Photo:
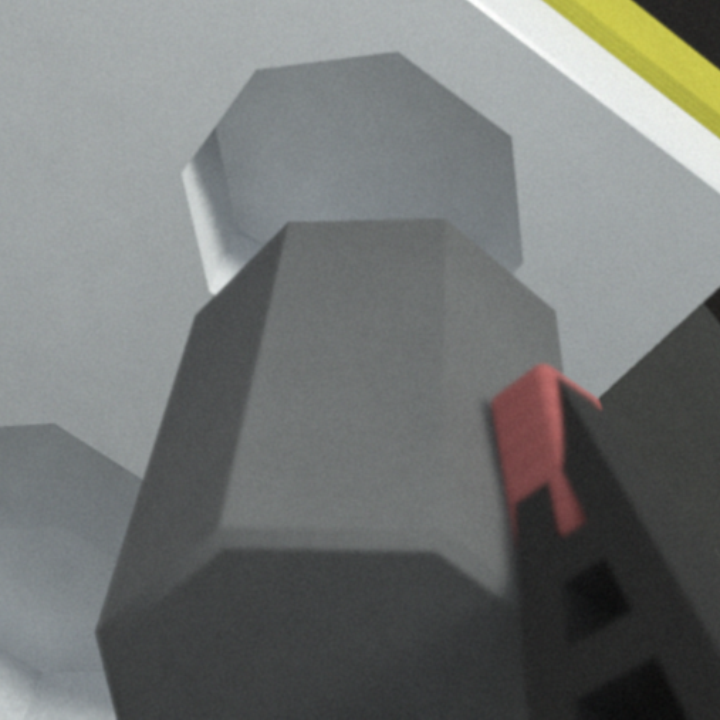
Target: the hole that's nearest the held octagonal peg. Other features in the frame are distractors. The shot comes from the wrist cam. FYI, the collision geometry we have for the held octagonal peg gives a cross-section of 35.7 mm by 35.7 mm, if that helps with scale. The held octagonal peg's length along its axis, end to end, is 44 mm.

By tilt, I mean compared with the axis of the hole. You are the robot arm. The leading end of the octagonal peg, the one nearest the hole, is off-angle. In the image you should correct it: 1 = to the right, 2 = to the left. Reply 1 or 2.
1
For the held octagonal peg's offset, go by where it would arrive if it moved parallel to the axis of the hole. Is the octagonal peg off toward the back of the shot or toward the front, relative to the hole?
Toward the back
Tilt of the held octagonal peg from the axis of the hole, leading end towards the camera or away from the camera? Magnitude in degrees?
towards, 3 degrees
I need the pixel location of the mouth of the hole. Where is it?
(352, 218)
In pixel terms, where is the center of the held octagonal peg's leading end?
(375, 368)
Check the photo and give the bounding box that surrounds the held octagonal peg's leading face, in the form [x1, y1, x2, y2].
[208, 222, 544, 493]
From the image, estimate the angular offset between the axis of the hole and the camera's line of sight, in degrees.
26 degrees
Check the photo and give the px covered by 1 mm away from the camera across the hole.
7.8
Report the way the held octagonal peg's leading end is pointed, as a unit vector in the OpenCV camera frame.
[0.11, -0.56, 0.82]
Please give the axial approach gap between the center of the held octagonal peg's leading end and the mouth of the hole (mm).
21 mm
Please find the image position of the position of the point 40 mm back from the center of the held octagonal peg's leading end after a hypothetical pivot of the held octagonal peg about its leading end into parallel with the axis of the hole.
(328, 651)
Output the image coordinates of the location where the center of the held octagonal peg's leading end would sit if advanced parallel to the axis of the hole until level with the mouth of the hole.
(391, 271)
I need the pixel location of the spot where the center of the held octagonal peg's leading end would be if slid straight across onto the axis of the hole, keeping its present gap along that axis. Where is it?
(330, 309)
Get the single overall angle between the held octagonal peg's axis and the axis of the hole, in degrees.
4 degrees
